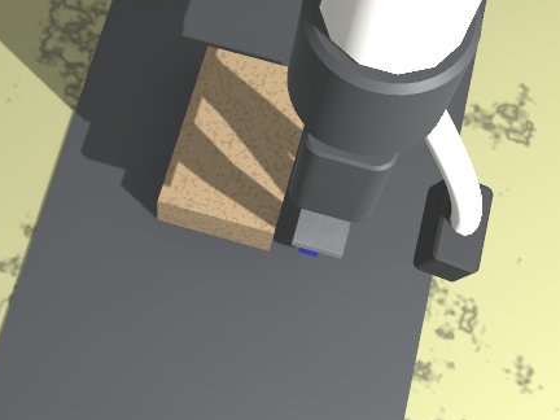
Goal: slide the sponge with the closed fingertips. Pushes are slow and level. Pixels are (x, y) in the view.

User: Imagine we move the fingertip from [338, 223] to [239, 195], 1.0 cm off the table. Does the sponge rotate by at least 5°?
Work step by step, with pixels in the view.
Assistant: In the view, it goes mostly left.
The center of mass is at [238, 147].
The push's line passes below the center of mass.
Pushing left, below the center of mass, turns it clockwise.
Answer: Yes.
